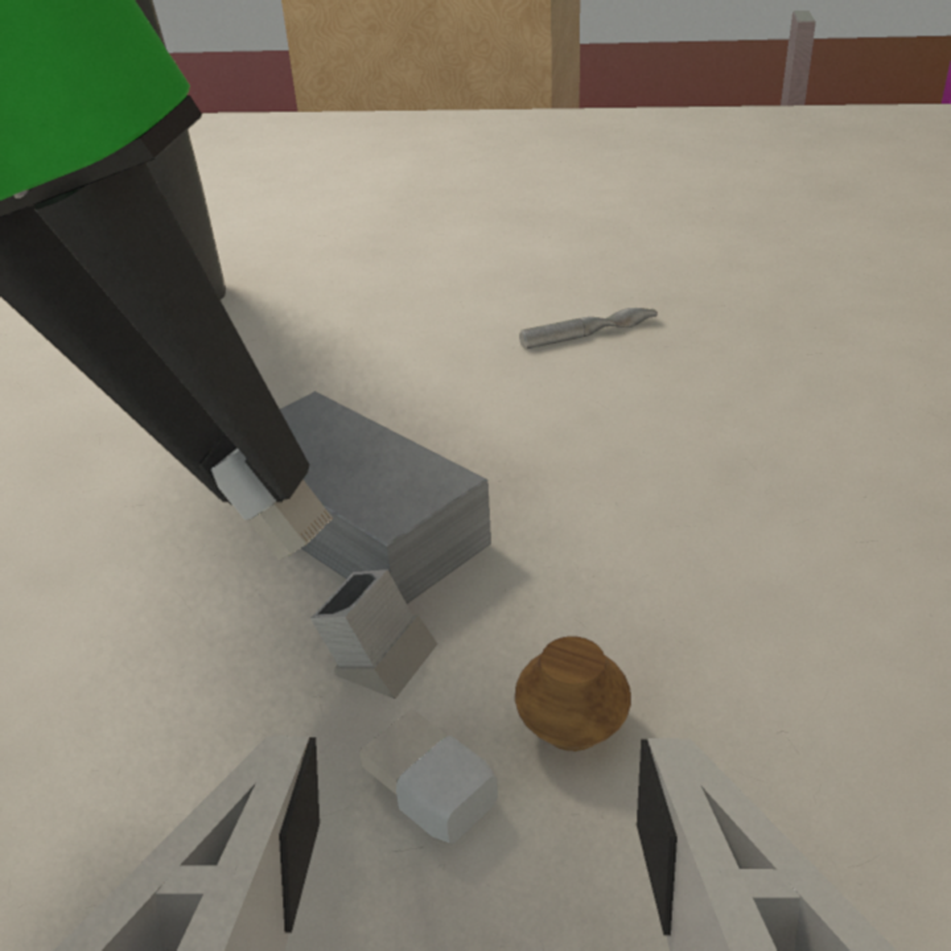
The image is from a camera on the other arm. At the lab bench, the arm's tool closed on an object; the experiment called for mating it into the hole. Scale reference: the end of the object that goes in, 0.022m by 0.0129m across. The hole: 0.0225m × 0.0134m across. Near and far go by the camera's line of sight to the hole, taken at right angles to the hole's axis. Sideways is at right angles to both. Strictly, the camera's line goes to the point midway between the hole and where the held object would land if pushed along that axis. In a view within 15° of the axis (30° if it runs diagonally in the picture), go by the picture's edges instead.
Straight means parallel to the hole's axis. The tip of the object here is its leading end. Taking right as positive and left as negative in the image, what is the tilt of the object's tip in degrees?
8°
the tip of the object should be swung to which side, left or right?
left
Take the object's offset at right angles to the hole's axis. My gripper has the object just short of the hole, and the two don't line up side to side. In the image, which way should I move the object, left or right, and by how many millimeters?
Right, 2.2 mm
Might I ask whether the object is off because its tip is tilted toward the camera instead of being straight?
Yes
